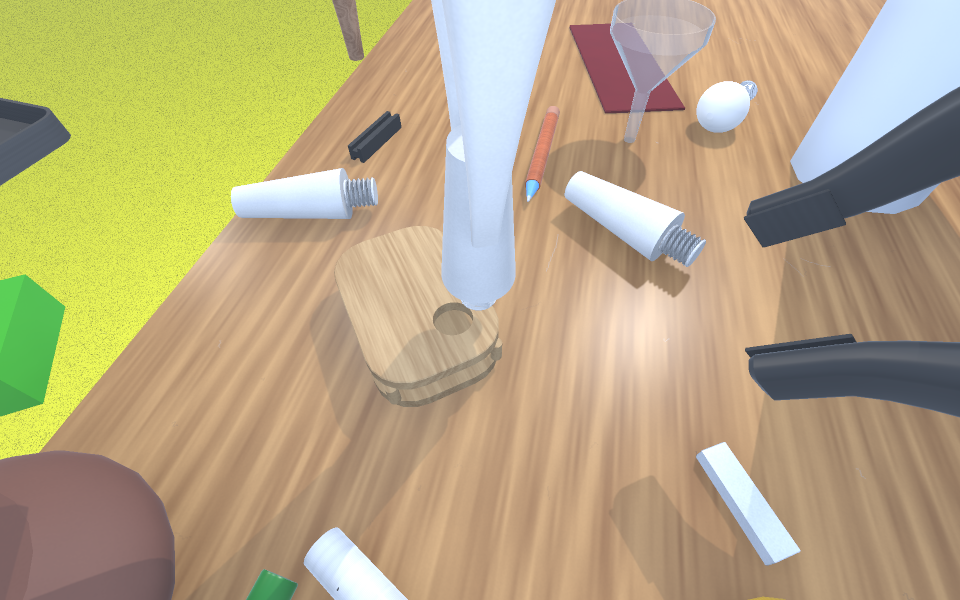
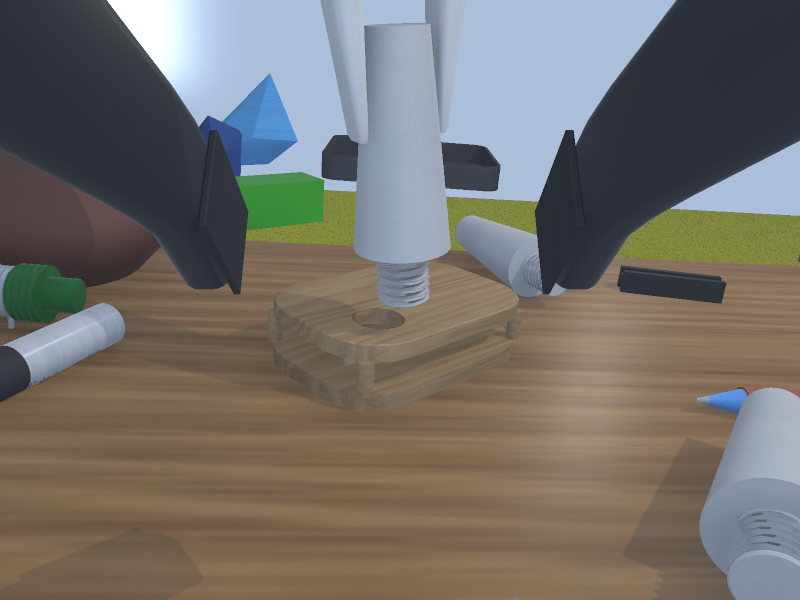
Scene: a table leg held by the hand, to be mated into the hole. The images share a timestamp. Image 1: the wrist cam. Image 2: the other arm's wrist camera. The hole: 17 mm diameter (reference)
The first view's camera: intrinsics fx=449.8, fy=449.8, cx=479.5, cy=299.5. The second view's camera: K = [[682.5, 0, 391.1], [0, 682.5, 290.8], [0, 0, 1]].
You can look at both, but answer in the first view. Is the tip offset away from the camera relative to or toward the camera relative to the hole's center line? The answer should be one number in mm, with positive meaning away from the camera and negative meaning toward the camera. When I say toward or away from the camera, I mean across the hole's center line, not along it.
3
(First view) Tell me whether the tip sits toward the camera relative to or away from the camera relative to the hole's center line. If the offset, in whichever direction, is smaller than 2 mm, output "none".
Away
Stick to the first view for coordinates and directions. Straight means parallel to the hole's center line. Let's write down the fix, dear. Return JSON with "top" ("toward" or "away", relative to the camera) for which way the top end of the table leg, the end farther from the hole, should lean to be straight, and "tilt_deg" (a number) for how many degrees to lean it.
{"top": "away", "tilt_deg": 7}
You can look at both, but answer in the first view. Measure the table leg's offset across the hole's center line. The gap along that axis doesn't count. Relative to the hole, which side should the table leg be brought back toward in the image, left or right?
Left
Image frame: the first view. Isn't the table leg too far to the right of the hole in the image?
Yes
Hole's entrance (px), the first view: [452, 318]
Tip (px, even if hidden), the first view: [478, 294]
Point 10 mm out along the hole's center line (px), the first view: [451, 303]
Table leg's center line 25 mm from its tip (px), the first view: [478, 257]
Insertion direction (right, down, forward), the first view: [0.02, 0.61, 0.79]
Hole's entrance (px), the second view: [378, 318]
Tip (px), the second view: [403, 297]
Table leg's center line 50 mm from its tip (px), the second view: [399, 127]
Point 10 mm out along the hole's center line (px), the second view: [380, 288]
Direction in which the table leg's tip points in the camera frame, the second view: [0.03, 0.92, 0.40]
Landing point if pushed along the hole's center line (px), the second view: [400, 331]
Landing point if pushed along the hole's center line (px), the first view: [479, 311]
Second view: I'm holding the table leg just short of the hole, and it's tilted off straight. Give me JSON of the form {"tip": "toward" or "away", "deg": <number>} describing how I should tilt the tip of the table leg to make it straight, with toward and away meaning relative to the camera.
{"tip": "toward", "deg": 3}
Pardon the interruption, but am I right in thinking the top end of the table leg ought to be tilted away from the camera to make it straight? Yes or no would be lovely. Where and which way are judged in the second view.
Yes
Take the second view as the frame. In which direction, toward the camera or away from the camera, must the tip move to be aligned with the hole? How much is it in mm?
Away, 9 mm
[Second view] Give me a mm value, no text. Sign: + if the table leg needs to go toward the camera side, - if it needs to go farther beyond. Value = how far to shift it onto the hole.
-9
